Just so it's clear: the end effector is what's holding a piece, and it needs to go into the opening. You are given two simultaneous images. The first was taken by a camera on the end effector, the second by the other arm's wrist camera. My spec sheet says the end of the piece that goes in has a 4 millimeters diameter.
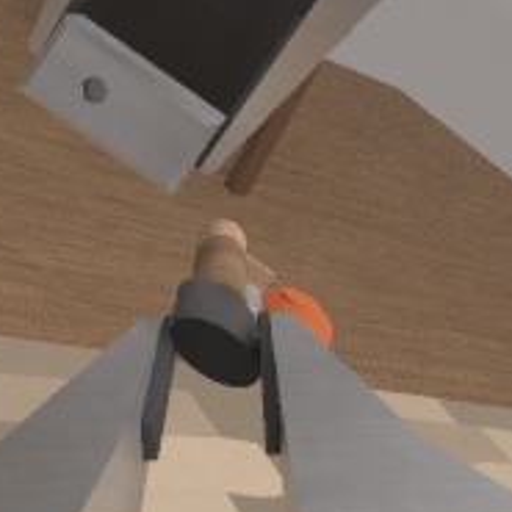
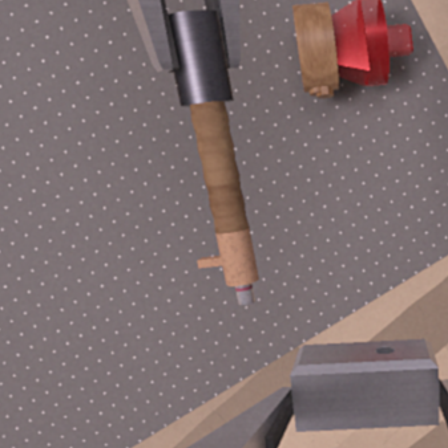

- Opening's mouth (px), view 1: (93, 90)
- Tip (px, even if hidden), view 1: (222, 236)
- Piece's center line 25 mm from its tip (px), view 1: (220, 271)
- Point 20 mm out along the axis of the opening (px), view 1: (69, 96)
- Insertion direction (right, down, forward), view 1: [0.03, -0.14, 0.99]
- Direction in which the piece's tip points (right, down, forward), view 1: [-0.03, -0.17, 0.99]
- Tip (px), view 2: (247, 302)
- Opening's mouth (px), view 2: (384, 350)
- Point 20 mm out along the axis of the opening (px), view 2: (381, 268)
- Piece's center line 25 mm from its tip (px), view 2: (226, 198)
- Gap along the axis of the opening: 11.8 mm
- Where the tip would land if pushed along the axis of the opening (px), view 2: (252, 347)
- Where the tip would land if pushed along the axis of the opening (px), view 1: (227, 224)

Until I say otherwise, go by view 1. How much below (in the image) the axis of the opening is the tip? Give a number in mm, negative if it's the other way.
23.6

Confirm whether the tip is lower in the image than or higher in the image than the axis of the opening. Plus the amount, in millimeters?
23.6 mm lower

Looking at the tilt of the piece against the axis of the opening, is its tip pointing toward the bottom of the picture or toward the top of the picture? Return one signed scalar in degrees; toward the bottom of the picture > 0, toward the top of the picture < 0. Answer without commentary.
-1

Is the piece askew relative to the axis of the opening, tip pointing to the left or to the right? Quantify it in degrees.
4° left

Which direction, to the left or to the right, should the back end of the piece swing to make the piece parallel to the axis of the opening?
Left

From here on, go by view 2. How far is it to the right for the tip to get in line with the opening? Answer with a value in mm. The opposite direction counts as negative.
31.5

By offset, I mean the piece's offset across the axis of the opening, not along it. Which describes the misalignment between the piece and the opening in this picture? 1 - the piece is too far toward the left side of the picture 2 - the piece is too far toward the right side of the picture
1
